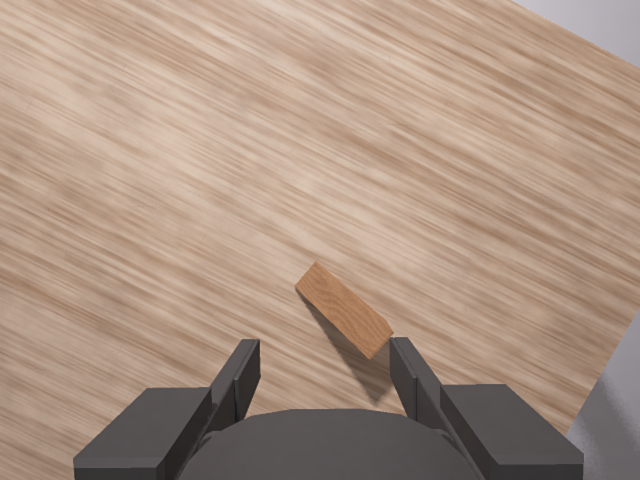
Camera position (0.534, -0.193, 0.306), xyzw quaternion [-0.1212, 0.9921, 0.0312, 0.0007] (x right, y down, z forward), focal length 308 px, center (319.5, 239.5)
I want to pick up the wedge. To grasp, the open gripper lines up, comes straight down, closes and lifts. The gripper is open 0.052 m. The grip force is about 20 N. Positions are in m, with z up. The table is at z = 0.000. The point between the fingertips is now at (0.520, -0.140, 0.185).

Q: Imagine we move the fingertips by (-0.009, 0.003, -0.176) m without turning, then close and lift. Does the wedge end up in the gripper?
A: No.
